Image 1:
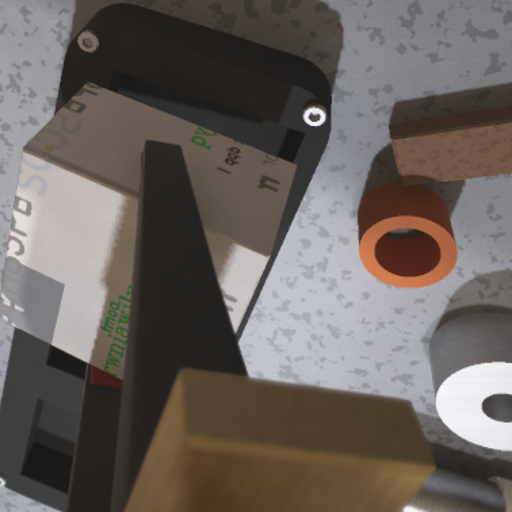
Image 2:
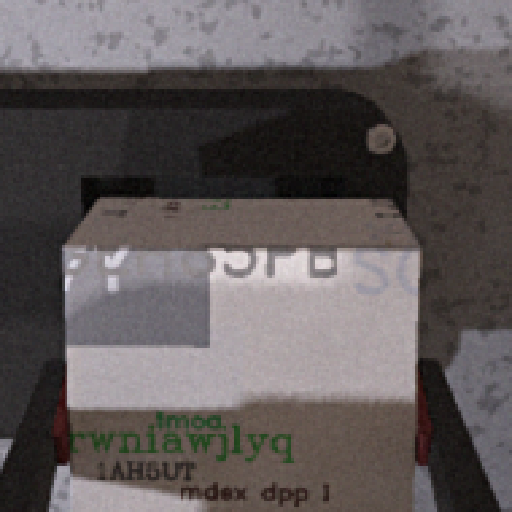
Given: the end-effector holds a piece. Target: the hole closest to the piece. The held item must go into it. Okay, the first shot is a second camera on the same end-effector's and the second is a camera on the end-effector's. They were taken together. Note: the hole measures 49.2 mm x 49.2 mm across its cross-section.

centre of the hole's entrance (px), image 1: [182, 178]
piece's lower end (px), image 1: [163, 203]
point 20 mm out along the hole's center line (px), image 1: [166, 225]
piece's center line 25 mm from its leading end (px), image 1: [123, 275]
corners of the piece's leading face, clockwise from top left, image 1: [88, 80], [297, 164], [231, 316], [56, 235]
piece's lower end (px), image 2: [245, 337]
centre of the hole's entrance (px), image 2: [214, 299]
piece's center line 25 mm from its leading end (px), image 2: [242, 402]
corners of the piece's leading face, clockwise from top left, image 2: [99, 197], [391, 199], [384, 471], [106, 468]
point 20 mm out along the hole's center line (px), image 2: [211, 349]
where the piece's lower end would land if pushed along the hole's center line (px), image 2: [244, 289]
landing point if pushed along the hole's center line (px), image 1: [180, 158]
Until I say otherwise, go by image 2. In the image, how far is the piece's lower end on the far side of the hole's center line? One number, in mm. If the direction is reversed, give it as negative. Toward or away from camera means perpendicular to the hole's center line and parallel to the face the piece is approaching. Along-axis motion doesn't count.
-2
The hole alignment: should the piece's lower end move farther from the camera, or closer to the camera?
farther
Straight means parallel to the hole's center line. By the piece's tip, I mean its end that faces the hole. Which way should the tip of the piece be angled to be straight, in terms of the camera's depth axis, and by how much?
Toward the camera, 6°
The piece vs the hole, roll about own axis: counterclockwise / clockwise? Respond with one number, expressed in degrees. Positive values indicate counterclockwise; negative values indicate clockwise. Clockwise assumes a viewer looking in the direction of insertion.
0
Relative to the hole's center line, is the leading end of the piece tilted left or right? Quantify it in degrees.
right, 1 degree
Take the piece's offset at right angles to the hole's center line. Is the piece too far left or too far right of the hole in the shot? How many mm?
Right, 6 mm
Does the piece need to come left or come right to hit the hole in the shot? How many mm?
Left, 6 mm
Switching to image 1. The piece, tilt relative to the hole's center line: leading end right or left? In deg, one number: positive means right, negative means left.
6
